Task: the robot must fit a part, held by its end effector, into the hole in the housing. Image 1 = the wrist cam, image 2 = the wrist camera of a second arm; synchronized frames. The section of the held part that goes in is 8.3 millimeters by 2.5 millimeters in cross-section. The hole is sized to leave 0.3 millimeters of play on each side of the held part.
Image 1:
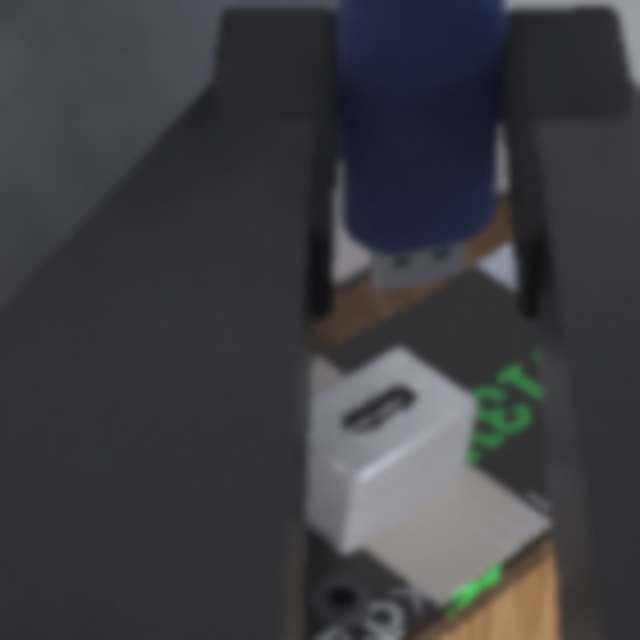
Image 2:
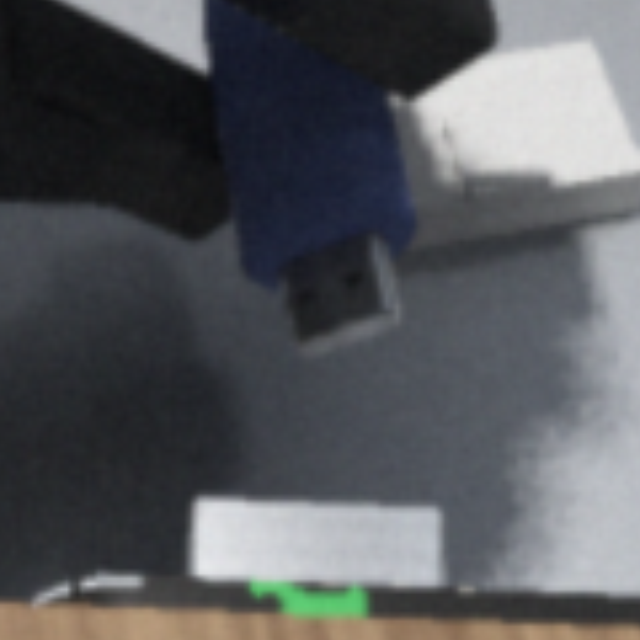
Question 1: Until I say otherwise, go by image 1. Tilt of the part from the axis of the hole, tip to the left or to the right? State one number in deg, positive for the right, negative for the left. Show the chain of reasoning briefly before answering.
Tip at (417, 274)
20 mm back along its center line: (420, 102)
If it were straight, that would be at (447, 85)
The difference has a component of 24.7 px to the left
At about 12.52 px/mm, that's 24.7 / 12.52 = 2.0 mm
Its tail end leans asin(2.0 / 20) = 6° that way, so its tip points to the right
Final answer: 6
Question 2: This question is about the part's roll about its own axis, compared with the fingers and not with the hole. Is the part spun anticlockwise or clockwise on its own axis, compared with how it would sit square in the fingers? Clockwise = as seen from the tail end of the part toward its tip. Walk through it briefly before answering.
Across its tip, its midline runs from (371, 284) to (462, 265)
Square in the fingers, that would run from (369, 275) to (464, 274)
So it's rolled about 16° anticlockwise
Final answer: anticlockwise
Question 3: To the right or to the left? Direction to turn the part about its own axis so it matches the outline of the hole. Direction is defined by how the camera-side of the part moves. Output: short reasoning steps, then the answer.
Across its tip, its midline runs from (371, 284) to (462, 265)
Matched to the hole, that would run from (384, 299) to (449, 251)
So it's rolled about 30° to the left
Final answer: right
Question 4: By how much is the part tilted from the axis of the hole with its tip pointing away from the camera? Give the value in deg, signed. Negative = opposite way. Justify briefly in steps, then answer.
If it were straight, the part would be seen about 51° from end-on
It's seen about 44° from end-on
Its tail end leans 51 - 44 = 7° nearer to the camera, so its tip points further from the camera
Final answer: 7
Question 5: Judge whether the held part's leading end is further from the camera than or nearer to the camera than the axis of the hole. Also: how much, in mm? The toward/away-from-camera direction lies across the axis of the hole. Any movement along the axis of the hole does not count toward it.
further, 1.5 mm
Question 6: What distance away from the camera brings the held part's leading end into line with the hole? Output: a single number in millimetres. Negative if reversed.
-1.5
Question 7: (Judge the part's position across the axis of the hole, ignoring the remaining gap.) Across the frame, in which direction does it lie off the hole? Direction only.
right
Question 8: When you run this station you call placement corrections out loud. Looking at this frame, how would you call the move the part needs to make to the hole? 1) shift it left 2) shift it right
1
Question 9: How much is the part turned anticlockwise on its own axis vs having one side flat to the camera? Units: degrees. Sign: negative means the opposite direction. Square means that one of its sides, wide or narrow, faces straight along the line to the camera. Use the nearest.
17
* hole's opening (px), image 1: (379, 408)
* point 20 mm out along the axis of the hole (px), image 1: (405, 242)
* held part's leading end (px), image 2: (346, 336)
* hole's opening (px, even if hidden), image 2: (313, 536)
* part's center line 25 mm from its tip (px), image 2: (292, 54)
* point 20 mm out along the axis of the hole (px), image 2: (317, 281)
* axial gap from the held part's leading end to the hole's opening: 15.4 mm
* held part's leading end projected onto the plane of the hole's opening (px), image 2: (344, 535)
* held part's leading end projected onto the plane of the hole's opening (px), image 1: (396, 400)
